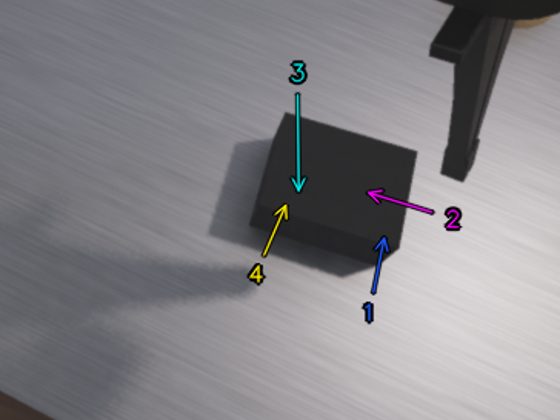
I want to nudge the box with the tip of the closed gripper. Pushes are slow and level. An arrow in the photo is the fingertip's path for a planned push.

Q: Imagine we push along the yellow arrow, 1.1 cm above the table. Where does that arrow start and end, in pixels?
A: From (264, 255) to (285, 205)

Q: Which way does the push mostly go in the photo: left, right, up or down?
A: up

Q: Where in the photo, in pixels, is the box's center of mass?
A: (331, 189)

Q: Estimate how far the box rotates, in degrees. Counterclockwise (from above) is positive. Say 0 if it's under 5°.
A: -23
